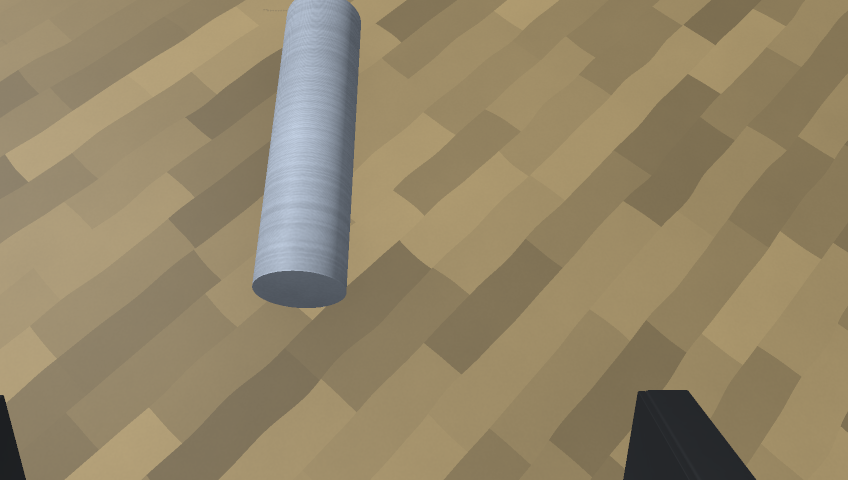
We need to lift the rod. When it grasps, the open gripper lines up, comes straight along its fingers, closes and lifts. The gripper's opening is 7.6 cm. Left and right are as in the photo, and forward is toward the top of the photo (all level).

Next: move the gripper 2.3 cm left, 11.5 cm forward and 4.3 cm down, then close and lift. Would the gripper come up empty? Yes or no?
Yes

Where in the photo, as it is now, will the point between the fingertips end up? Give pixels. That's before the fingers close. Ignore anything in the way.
(286, 25)

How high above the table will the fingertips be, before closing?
6.5 cm

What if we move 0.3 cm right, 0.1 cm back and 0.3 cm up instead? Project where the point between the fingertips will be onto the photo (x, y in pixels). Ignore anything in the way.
(350, 450)

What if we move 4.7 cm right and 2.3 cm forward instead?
(670, 282)

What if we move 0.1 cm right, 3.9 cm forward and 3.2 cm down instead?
(362, 273)

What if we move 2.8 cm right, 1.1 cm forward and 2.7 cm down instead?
(511, 408)
